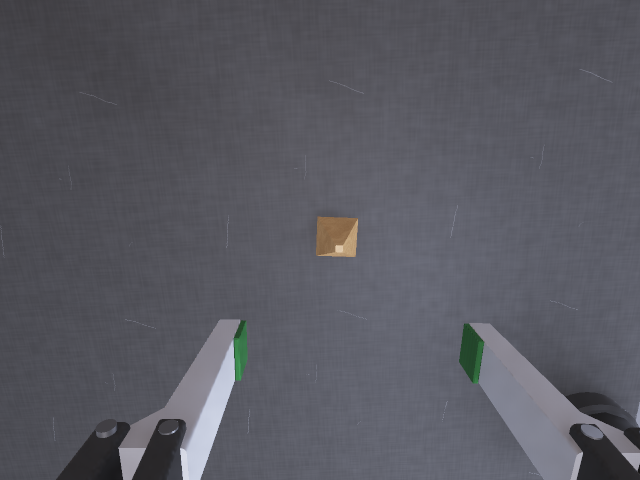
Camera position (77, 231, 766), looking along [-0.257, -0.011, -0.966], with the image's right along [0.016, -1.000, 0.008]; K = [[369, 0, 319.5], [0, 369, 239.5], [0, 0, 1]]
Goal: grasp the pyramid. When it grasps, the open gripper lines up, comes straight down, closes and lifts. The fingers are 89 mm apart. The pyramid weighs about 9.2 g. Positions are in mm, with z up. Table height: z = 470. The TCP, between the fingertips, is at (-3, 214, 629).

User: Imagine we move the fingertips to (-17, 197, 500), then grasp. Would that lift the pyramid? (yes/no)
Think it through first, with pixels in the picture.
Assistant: Open fingertips: (301, 268) and (417, 270)
Their height above the table: 30 mm
Way in: clear.
Between the pads: nothing. They close 4 mm to the side of it.
Answer: no
